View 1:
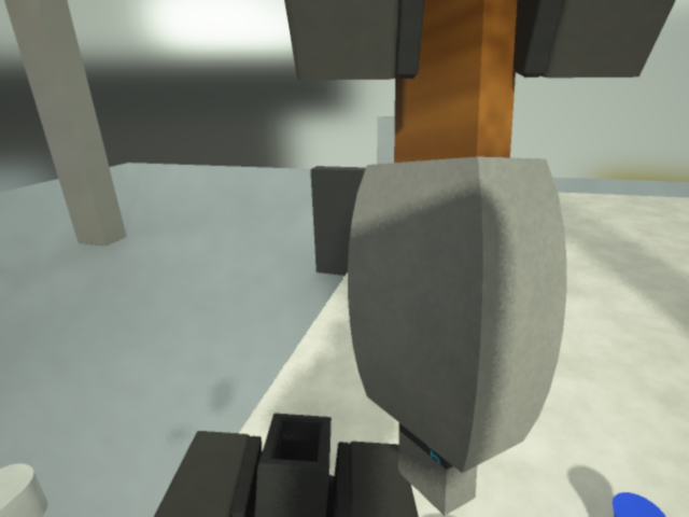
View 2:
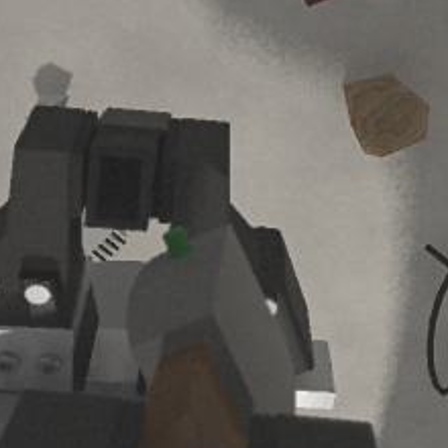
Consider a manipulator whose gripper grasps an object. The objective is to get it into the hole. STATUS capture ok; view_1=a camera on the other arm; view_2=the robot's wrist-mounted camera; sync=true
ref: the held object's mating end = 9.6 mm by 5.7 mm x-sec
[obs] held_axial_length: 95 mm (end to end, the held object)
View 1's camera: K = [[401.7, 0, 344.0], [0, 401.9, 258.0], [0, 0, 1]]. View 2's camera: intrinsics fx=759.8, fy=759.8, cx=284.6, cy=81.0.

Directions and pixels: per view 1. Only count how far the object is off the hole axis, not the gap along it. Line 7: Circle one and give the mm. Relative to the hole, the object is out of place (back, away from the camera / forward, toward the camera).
Forward, toward the camera, 9.3 mm
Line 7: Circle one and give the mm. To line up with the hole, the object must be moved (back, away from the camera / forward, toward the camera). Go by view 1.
Back, away from the camera, 9.3 mm
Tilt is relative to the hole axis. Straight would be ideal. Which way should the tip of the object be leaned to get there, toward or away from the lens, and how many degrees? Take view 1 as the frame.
Toward the lens, 2°
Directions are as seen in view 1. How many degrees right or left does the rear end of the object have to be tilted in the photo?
5° right.
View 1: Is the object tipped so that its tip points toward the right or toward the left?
Its tip points toward the right.
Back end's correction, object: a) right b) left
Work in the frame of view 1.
a
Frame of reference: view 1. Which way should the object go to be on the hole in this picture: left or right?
left
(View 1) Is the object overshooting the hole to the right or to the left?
right
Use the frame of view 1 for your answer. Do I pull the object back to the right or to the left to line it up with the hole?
left
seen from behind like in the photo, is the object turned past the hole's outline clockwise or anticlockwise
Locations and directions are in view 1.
anticlockwise
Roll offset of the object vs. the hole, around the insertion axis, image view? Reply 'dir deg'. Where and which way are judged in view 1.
ccw 30
